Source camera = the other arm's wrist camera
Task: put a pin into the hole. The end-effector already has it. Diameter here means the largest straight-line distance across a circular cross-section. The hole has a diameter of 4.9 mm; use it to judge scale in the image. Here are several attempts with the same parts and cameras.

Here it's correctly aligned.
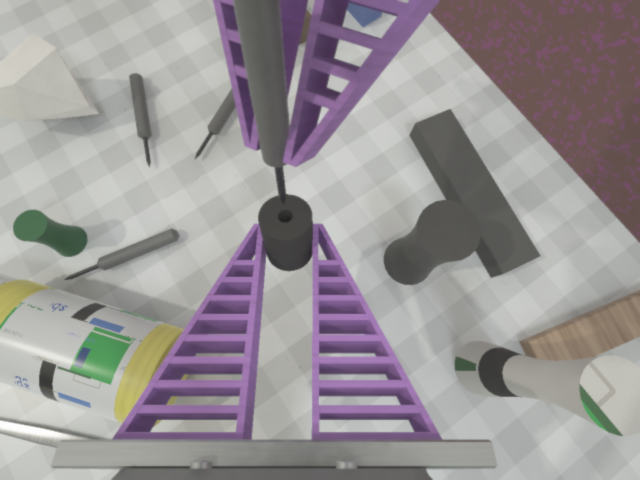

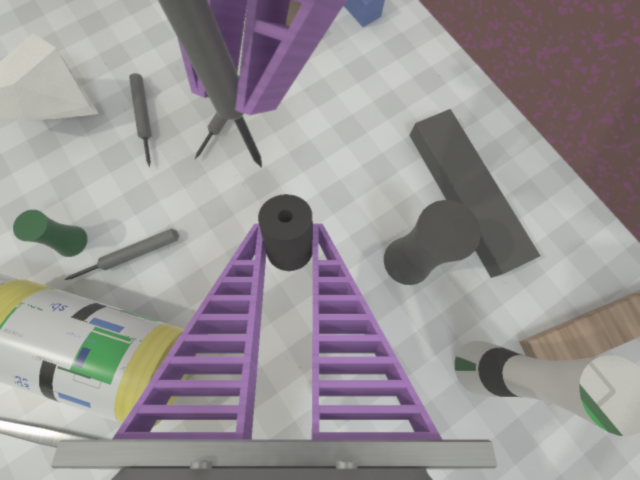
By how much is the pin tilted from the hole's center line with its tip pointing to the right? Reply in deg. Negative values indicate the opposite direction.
10
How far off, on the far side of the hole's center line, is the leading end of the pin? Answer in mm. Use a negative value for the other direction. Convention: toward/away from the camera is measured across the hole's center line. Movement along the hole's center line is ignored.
3.6
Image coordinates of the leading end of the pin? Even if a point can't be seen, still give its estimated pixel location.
(261, 167)
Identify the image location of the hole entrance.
(285, 216)
